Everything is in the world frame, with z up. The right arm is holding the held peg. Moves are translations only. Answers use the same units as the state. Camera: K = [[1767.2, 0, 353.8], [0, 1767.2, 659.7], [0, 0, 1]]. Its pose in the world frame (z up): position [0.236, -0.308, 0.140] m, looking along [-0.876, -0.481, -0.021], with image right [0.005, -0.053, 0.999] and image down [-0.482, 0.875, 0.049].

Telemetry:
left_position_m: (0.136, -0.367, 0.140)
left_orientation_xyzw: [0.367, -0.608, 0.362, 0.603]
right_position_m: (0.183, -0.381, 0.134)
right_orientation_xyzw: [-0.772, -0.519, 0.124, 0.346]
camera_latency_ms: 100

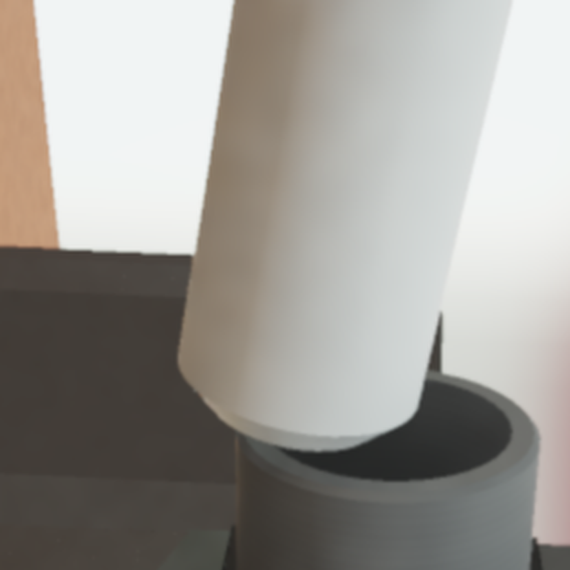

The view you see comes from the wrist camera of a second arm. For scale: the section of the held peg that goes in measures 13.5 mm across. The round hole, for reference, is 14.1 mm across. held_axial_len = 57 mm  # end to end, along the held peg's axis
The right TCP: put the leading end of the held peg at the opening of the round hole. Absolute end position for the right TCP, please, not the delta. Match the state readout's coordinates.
(0.181, -0.382, 0.139)
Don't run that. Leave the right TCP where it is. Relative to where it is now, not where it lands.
(0.000, 0.000, 0.000)
